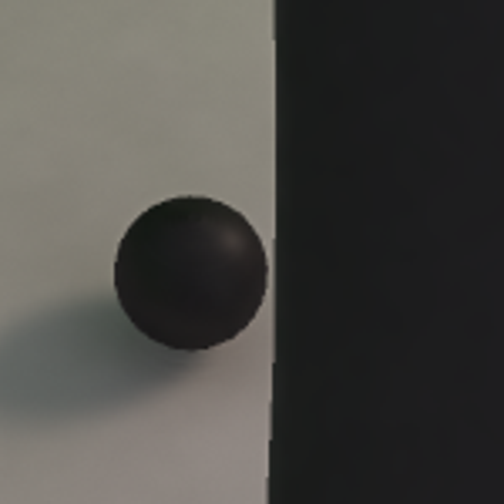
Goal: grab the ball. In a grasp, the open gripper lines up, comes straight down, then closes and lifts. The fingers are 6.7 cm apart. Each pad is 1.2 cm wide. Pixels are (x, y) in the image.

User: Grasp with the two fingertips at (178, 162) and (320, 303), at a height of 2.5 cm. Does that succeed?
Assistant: No.
